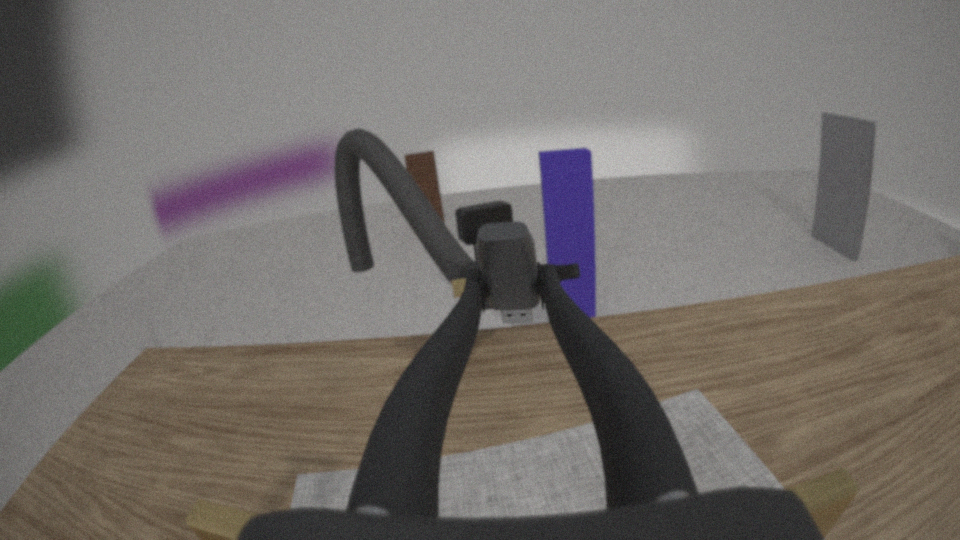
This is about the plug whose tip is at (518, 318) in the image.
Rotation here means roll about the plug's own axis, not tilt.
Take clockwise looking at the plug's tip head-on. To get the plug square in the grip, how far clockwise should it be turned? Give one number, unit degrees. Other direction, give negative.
4

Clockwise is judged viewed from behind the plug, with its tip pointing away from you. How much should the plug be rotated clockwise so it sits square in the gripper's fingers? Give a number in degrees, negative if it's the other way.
-4
